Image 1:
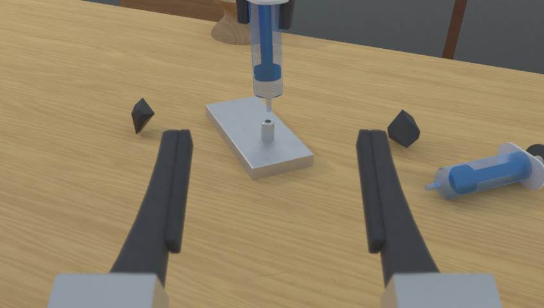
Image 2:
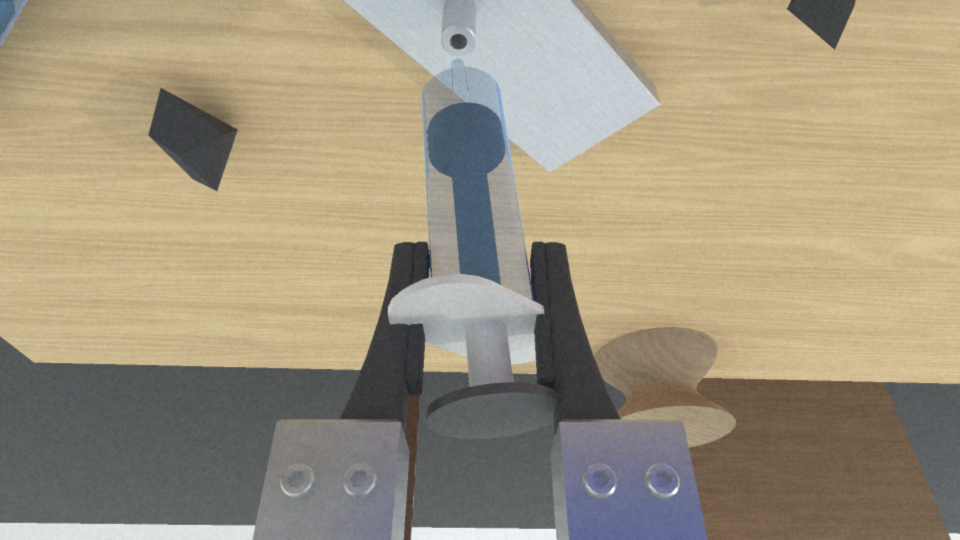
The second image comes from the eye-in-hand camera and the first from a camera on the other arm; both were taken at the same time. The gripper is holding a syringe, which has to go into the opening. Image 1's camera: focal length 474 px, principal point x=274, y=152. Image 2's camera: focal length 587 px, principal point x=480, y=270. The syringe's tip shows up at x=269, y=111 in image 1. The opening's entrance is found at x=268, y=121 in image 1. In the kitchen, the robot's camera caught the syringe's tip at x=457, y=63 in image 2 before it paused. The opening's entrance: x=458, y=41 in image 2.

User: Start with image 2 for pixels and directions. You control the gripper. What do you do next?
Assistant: Tilt the syringe's back end 5 degrees left and 2 degrees towards the camera, pivoting on its tip. Shift the syringe 2 mm towards the camera. Then push it straight in.
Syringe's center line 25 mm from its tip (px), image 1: x=267, y=71
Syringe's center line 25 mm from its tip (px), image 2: x=466, y=143
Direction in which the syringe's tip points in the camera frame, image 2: [-0.09, -0.84, 0.53]
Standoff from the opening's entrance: 6 mm
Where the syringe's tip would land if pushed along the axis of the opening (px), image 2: x=458, y=47
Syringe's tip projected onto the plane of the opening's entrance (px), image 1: x=269, y=120
